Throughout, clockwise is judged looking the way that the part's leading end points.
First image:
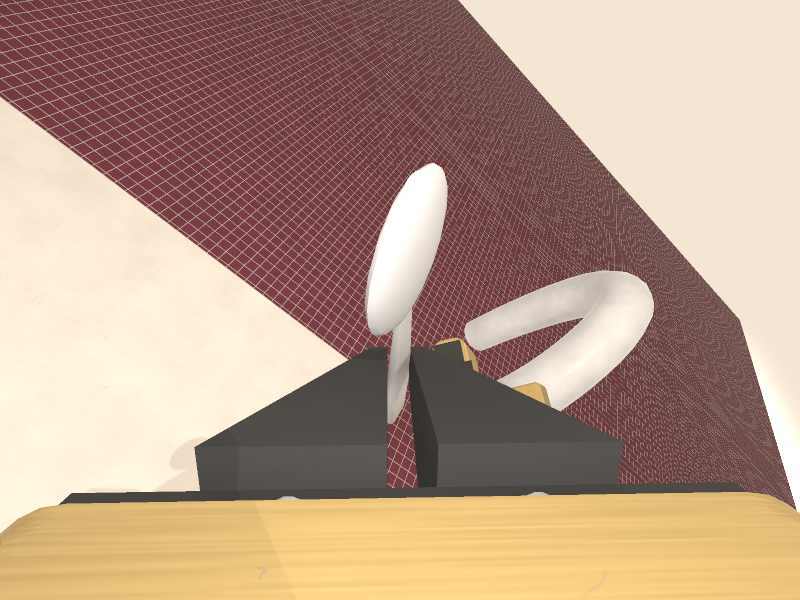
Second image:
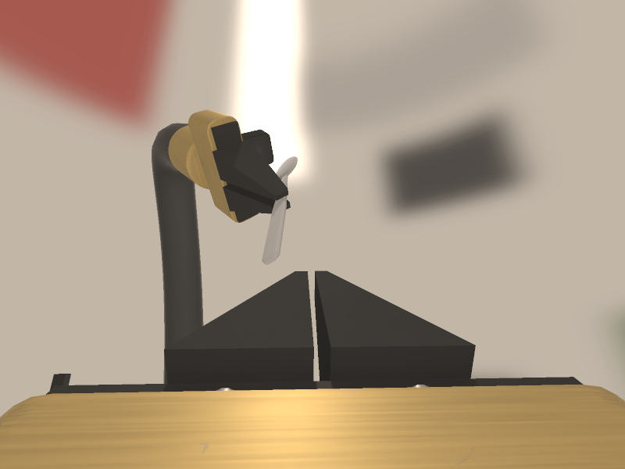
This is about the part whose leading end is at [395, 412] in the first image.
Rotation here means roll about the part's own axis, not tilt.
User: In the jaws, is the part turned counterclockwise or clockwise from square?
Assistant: Clockwise
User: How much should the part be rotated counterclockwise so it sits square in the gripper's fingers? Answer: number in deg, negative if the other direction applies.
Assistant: +31.1
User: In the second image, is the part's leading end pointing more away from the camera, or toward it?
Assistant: Toward
